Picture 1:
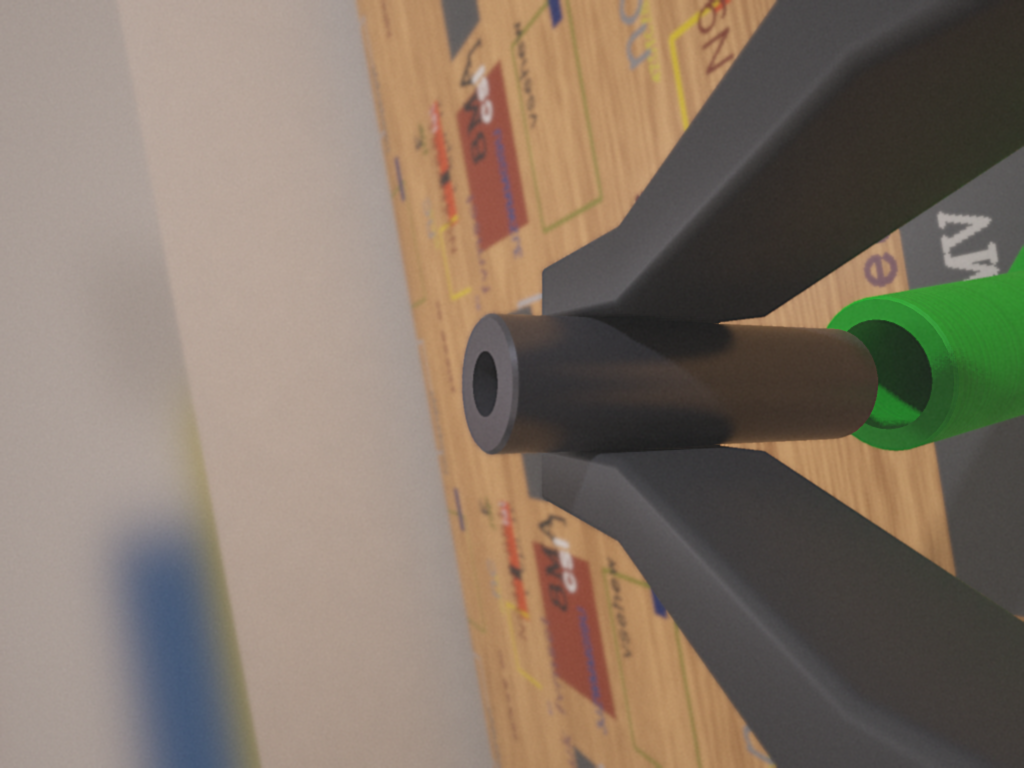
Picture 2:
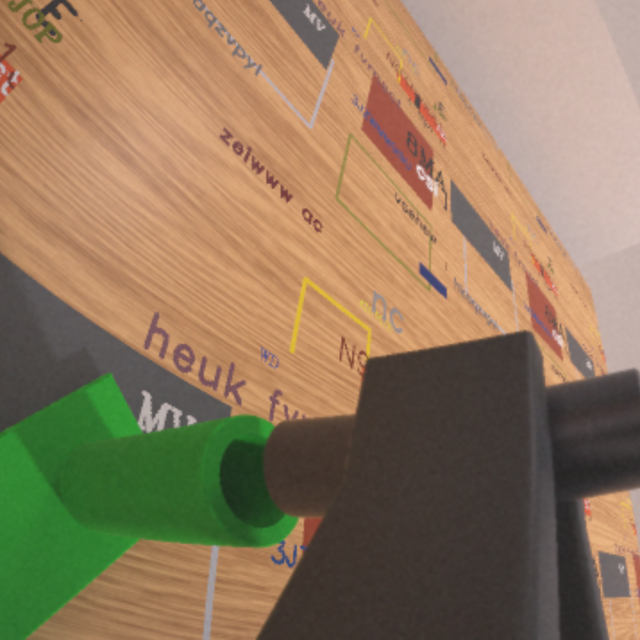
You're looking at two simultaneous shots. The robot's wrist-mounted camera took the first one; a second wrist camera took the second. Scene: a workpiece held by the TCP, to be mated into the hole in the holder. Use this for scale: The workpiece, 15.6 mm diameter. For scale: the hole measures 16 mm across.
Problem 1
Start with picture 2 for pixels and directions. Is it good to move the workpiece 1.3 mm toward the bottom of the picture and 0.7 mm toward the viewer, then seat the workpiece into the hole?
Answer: No. Swing the workpiece's tail end 4.7° toward the top of the picture and 8.5° toward the viewer, pivoting on its tip. Then make that move, and guide it straight in.
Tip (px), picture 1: [828, 384]
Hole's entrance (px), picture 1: [878, 374]
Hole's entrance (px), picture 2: [257, 480]
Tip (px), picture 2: [294, 468]
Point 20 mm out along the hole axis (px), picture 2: [351, 469]
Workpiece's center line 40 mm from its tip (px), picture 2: [556, 443]
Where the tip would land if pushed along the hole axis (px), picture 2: [259, 472]
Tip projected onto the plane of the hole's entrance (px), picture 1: [869, 374]
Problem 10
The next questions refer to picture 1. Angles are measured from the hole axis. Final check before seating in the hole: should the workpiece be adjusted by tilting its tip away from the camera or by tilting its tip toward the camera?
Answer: It should be adjusted by tilting its tip 2.5° toward the camera.
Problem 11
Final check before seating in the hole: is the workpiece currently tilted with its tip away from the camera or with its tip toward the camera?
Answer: It is tilted with its tip 2.5° away from the camera.
